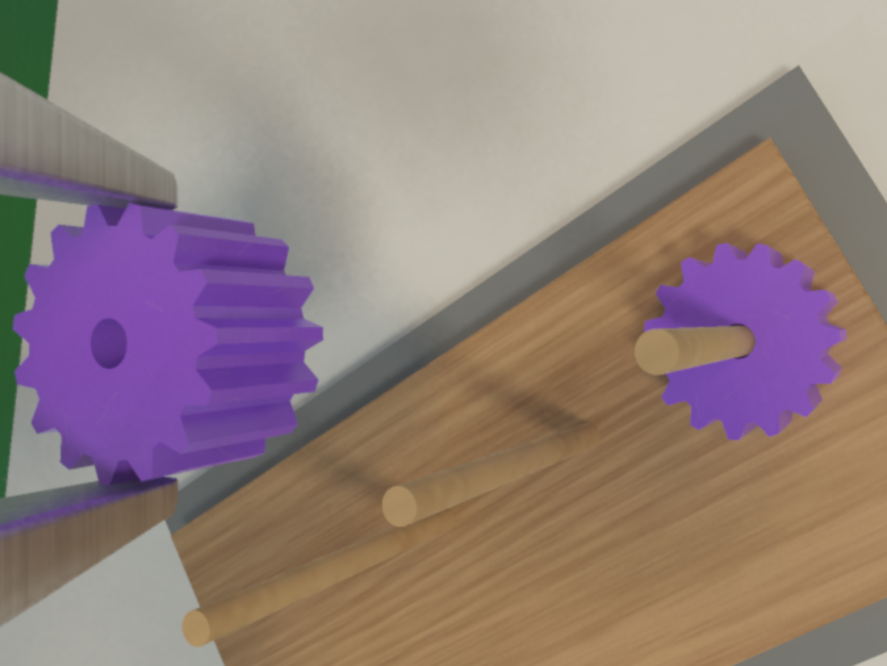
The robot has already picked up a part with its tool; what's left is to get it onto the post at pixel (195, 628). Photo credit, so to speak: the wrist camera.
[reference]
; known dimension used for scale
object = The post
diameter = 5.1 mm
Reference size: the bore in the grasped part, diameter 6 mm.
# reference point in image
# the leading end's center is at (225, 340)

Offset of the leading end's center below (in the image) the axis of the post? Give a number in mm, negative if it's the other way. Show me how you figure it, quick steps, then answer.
Leading end at (225, 340), post at (195, 628)
Gap along the axis ≈ 0.2 mm
Pushed straight on, it lands at (226, 340)
Its miss has a component of 273.7 px toward the top of the picture
Scale that way ≈ 7.25 px/mm
Offset = 273.7 / 7.25 = 37.8 mm
=> -37.8
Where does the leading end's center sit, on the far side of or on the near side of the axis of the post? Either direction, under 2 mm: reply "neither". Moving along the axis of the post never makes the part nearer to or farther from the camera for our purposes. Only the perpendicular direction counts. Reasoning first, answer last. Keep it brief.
Leading end at (225, 340), post at (195, 628)
Gap along the axis ≈ 0.2 mm
Pushed straight on, it lands at (226, 340)
Its miss has a component of 84.7 px to the near side
Scale that way ≈ 5.48 px/mm
Offset = 84.7 / 5.48 = 15.5 mm
=> near side
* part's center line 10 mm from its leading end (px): (158, 342)
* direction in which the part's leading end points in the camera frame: [0.33, 0.00, 0.94]
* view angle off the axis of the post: 52°
